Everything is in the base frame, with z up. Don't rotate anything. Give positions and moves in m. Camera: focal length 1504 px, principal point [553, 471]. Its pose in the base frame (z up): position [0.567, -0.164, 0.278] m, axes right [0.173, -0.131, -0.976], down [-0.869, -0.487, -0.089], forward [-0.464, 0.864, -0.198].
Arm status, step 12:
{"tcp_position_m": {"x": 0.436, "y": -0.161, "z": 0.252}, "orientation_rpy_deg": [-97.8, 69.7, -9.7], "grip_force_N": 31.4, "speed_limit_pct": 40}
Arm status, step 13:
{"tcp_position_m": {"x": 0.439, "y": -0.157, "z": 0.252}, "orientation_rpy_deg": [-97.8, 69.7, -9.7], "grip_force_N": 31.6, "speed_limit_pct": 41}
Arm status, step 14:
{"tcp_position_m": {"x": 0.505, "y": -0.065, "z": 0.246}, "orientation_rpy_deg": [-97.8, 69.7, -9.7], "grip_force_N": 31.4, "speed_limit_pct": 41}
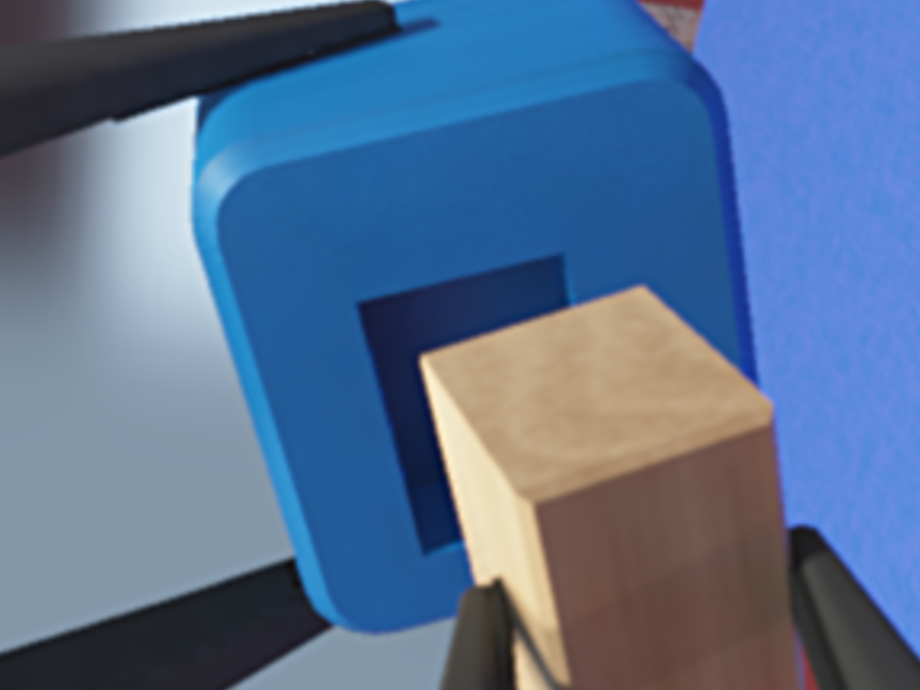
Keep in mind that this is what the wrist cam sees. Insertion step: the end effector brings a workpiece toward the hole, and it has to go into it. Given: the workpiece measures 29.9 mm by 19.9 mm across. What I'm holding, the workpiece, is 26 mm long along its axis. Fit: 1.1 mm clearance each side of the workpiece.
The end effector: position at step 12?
{"x": 0.436, "y": -0.161, "z": 0.252}
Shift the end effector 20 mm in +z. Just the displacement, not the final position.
{"x": 0.000, "y": 0.000, "z": 0.020}
